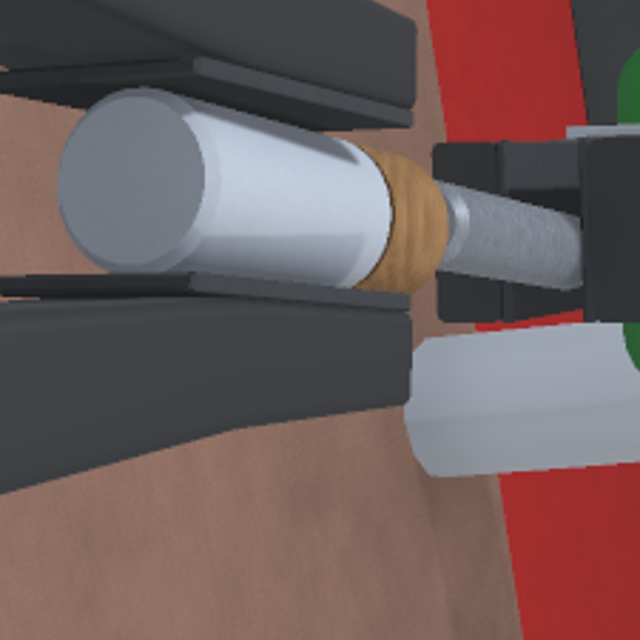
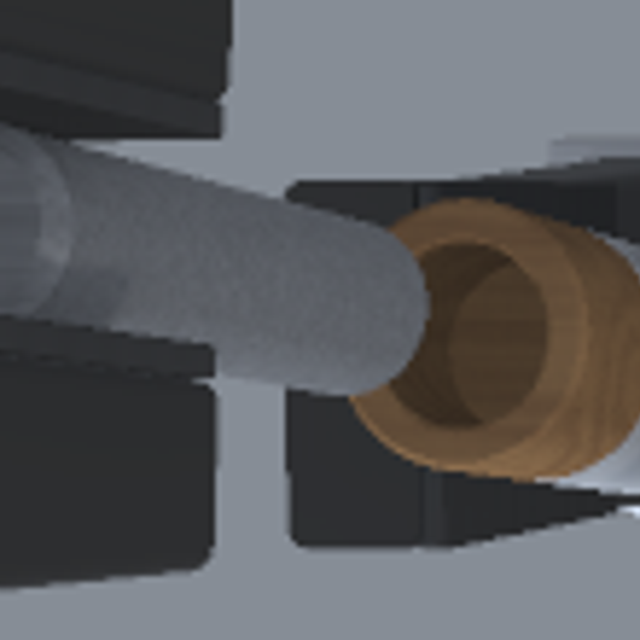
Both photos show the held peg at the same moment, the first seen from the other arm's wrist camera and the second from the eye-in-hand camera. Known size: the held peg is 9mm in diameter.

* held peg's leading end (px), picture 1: (424, 222)
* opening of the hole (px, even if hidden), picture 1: (381, 228)
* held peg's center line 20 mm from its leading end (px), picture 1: (503, 239)
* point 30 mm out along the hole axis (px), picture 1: (505, 252)
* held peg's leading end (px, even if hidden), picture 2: (353, 309)
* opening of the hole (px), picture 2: (458, 334)
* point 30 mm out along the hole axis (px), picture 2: (210, 280)
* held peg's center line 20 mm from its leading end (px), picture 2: (177, 271)
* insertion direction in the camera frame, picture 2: [0.29, 0.03, 0.96]
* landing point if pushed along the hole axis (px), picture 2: (432, 326)
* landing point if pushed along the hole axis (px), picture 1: (378, 213)
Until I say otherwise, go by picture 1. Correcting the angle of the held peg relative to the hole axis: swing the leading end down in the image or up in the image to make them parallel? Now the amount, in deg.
0.0°
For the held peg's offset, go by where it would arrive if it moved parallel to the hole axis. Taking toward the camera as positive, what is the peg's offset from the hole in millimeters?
-0.7 mm
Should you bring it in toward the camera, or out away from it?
In toward the camera
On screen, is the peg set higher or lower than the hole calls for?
higher
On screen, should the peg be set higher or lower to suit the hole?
lower
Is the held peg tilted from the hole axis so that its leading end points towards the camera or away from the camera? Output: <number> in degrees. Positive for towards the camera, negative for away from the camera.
0.0
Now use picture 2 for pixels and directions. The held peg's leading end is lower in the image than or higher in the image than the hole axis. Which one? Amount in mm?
0.1 mm higher
